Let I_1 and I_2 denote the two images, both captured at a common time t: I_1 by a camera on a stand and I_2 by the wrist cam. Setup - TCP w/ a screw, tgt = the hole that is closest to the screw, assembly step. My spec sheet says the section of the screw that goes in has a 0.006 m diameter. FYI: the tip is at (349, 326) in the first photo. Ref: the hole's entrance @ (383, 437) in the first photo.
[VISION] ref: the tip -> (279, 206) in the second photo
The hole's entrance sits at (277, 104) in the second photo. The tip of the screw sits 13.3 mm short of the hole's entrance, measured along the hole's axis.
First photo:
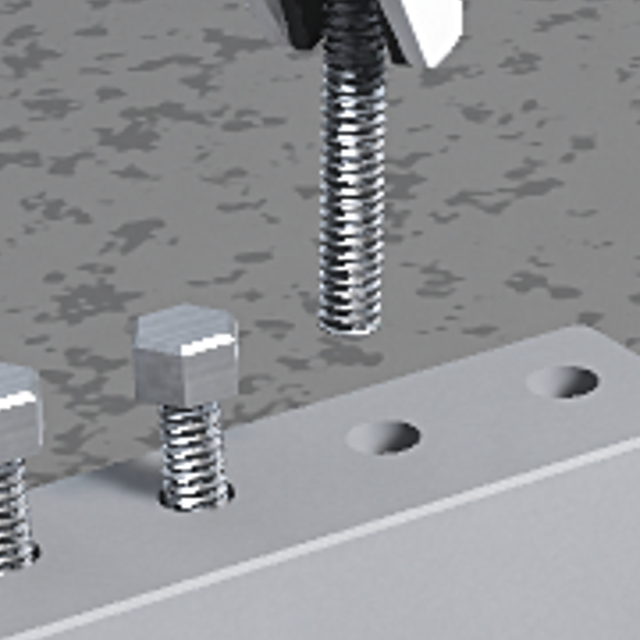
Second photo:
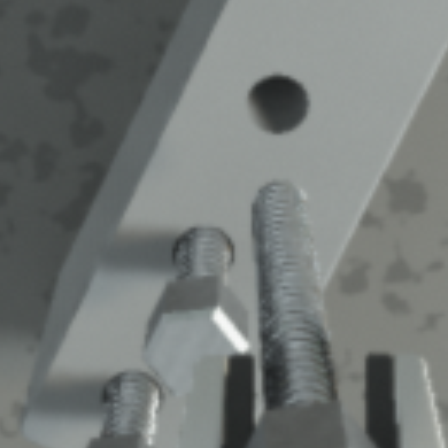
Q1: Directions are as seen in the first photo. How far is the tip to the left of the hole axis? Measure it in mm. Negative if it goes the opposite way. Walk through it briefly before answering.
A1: Tip at (349, 326), hole at (383, 437)
Gap along the axis ≈ 13.3 mm
Pushed straight in, it lands at (357, 455)
Its miss has a component of 26.7 px to the left
Scale that way ≈ 10.65 px/mm
Offset = 26.7 / 10.65 = 2.5 mm
Answer: 2.5
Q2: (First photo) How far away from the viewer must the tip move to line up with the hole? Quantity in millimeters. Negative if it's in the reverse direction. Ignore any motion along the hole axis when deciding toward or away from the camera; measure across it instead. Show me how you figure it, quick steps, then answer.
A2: The first photo: tip at (349, 326), hole at (383, 437)
The second photo: tip at (279, 206), hole at (277, 104)
Let g be the gap along the axis, d the offset away from the first photo's camera, and s the offset to the right in the first photo
s ≈ -2.5 mm
In the first photo it looks 10.4 mm out along the axis: 0.9 g + 0.44 d = 10.4
In the second photo it looks 10.0 mm out along the axis: 0.45 g - 0.73 d - 0.51 s = 10.0
Solving: g = 13.4 mm, d = -3.7 mm
Answer: 3.7
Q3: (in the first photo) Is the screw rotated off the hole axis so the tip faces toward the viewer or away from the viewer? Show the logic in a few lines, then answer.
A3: If it were straight, the screw would be seen about 65° from end-on
It's seen about 67° from end-on
Its back end leans 67 - 65 = 2° away from the viewer, so its tip points toward the viewer
Answer: toward
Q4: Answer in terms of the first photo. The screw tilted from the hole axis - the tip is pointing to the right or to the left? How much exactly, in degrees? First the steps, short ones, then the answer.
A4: Tip at (349, 326)
30 mm back along its center line: (355, 19)
If it were straight, that would be at (330, 23)
The difference has a component of 25.1 px to the right
At about 11.08 px/mm, that's 25.1 / 11.08 = 2.3 mm
Its back end leans asin(2.3 / 30) = 4° that way, so its tip points to the left
Answer: 4° left
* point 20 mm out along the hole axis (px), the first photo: (371, 242)
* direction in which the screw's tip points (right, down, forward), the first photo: [0.00, 0.95, 0.30]
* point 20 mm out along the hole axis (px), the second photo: (279, 203)
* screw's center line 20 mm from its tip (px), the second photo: (292, 321)
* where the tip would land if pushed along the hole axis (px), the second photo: (278, 140)
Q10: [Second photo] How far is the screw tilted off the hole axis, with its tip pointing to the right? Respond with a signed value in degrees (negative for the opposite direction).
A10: -3
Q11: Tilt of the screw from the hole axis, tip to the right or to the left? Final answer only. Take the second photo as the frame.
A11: left
